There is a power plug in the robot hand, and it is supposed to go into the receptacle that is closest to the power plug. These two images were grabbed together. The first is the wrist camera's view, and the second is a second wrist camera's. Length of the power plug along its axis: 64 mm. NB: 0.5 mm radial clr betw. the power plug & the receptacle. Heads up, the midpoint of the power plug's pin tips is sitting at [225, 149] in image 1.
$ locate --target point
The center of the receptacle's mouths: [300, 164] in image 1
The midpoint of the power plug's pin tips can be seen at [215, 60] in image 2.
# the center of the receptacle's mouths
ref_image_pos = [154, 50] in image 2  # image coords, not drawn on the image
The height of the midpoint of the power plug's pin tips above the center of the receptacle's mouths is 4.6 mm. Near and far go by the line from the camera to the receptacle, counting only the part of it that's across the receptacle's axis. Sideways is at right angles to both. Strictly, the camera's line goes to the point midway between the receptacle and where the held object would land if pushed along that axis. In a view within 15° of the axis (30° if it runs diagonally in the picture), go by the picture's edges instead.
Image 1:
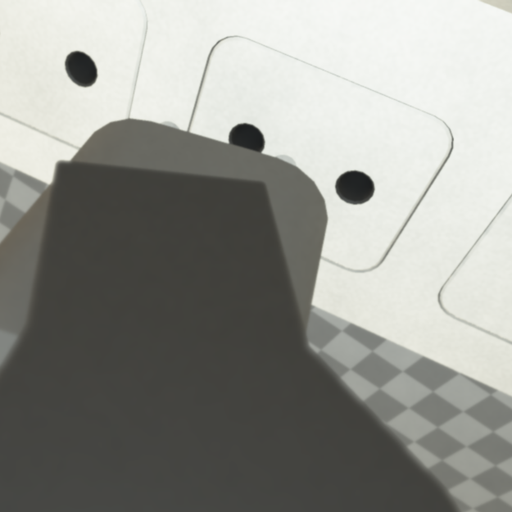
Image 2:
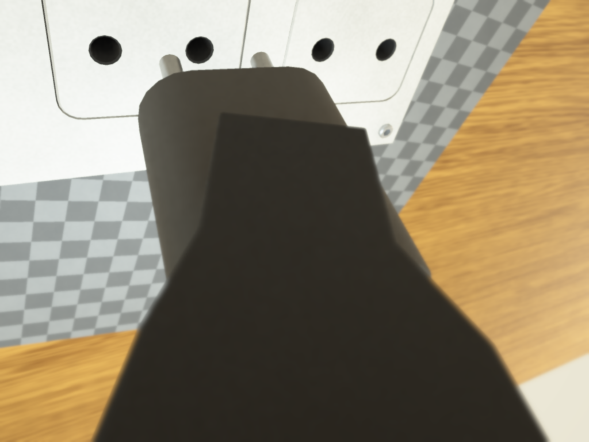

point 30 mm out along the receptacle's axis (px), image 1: [243, 273]
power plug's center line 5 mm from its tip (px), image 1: [218, 163]
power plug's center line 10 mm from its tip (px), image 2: [226, 89]
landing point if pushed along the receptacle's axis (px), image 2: [209, 50]
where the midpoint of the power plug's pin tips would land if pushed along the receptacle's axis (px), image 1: [234, 136]

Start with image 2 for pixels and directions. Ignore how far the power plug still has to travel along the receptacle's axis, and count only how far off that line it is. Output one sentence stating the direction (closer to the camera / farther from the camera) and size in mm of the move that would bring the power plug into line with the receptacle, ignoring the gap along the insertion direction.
Move it 6 mm closer to the camera.

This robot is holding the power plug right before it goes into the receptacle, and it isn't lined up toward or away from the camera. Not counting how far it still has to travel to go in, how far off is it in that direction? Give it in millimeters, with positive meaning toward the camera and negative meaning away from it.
-6 mm

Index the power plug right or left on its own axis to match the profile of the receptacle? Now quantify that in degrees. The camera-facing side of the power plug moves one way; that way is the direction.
5° right

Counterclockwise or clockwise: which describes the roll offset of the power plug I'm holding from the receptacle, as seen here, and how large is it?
Counterclockwise, 5°.

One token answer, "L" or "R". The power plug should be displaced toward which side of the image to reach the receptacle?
L
